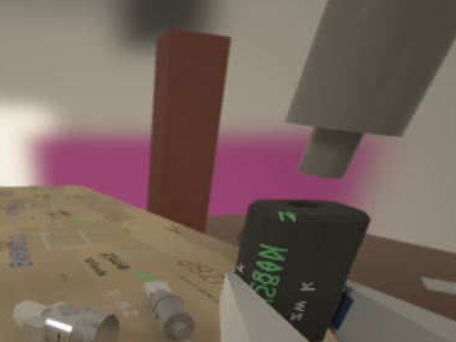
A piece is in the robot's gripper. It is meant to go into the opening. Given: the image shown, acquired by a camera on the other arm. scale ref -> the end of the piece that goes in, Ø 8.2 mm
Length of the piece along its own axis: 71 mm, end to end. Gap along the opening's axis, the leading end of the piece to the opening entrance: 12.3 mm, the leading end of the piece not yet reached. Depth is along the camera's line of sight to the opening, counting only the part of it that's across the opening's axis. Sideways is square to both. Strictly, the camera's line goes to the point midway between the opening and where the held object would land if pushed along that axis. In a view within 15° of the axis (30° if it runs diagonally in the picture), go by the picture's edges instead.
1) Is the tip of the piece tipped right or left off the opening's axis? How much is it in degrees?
Left, 7°
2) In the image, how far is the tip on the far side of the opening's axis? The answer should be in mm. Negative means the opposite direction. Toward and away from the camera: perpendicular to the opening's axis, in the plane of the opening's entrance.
-34
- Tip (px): (319, 173)
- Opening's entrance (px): (303, 204)
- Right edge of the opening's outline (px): (321, 206)
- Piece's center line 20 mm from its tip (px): (375, 46)
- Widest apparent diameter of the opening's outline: 34 px
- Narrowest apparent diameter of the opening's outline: 6 px
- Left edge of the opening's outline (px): (287, 202)
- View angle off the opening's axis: 80°
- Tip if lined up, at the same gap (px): (316, 160)
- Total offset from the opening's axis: 34 mm
